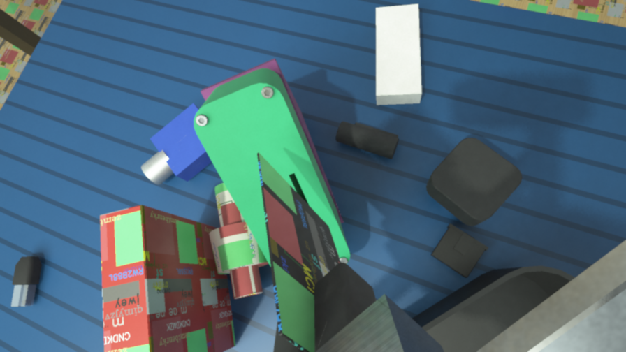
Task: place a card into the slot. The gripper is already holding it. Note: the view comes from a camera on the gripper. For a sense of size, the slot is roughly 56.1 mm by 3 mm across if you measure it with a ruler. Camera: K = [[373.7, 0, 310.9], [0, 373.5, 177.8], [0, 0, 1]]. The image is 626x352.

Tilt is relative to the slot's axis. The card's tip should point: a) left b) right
b

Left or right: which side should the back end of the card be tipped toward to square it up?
Left

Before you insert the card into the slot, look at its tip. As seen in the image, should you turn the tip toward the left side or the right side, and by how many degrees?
The right side, 4 degrees

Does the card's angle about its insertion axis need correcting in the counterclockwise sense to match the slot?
No.

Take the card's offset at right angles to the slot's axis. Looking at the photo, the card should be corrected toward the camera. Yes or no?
No

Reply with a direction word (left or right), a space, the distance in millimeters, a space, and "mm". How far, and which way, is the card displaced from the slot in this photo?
left 6.0 mm

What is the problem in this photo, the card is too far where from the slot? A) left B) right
A

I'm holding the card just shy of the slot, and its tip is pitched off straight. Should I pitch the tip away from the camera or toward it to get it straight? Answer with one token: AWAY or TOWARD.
AWAY

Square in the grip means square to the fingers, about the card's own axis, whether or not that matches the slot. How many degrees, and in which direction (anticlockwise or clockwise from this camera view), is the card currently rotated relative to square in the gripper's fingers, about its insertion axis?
8°, clockwise
